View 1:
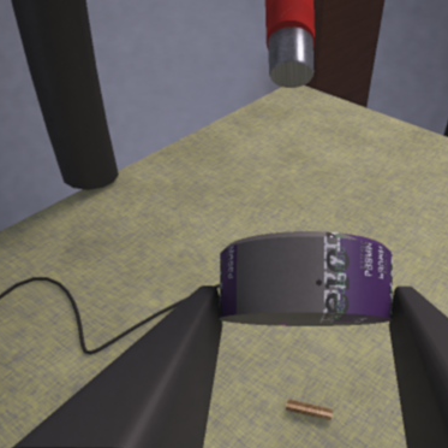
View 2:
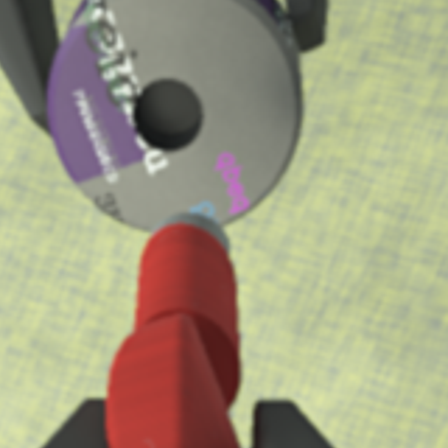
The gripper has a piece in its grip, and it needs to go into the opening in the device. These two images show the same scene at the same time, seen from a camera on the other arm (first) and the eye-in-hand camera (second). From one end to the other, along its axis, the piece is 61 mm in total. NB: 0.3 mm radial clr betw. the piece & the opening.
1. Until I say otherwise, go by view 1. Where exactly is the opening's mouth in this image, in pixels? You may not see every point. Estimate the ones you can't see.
[309, 252]
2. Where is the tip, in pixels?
[291, 75]
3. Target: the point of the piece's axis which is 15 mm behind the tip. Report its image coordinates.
[289, 13]
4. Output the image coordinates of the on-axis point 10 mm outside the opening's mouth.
[309, 209]
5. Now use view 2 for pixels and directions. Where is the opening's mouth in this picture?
[167, 116]
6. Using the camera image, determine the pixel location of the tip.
[188, 250]
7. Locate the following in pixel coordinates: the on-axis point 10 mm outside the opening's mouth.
[163, 140]
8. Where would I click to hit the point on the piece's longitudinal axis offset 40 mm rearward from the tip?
[185, 432]
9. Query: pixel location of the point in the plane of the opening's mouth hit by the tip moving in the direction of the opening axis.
[201, 125]
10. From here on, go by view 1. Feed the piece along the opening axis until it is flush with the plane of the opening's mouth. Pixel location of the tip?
[290, 255]
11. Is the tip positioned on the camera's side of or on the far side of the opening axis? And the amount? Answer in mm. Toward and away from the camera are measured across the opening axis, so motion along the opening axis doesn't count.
far side, 3.2 mm
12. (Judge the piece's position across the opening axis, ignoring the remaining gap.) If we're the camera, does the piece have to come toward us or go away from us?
toward us
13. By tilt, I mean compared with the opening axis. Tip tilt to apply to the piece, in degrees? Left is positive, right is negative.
+2.1°
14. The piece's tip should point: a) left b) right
a
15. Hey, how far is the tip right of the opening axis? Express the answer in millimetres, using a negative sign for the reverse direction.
-4.6
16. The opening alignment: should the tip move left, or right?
right
